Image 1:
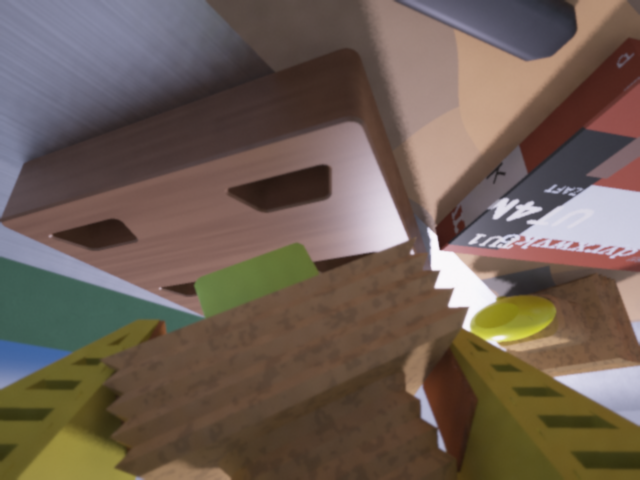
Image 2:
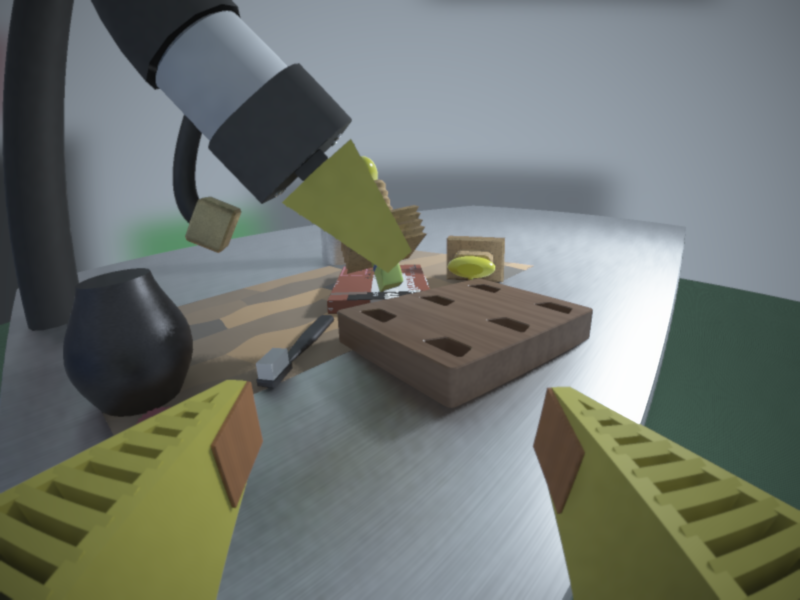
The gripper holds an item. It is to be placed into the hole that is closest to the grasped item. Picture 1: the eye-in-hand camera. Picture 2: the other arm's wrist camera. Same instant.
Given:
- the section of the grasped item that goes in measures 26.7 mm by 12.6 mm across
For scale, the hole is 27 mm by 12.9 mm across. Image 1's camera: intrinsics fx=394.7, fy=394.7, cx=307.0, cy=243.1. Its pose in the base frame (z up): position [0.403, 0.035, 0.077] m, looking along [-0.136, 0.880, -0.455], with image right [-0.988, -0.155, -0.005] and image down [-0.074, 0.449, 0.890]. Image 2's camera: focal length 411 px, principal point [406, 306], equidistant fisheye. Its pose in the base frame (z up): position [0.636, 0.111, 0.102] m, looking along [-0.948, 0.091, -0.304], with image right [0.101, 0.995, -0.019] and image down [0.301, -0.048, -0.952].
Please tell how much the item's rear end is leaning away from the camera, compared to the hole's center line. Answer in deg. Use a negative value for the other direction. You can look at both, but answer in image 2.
23

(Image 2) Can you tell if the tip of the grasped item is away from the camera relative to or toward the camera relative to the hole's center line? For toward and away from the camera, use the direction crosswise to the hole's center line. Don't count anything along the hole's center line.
Toward

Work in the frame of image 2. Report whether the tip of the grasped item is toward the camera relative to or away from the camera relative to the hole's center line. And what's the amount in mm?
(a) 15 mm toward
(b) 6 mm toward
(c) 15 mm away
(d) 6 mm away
b

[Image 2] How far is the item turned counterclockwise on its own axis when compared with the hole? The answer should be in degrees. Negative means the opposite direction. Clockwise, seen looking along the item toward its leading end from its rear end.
-24
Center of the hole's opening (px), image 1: [285, 192]
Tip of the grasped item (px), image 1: [252, 273]
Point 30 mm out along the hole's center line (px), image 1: [280, 308]
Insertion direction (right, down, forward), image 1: [0.00, -0.89, 0.46]
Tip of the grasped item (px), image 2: [391, 286]
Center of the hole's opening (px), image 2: [379, 314]
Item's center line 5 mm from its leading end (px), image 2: [389, 278]
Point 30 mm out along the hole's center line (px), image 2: [377, 266]
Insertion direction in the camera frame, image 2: [0.02, 0.95, 0.30]
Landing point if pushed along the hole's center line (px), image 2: [392, 317]
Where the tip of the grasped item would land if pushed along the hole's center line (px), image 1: [257, 206]

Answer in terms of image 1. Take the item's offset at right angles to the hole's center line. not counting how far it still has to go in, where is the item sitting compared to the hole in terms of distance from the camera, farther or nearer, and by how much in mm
farther, 7 mm
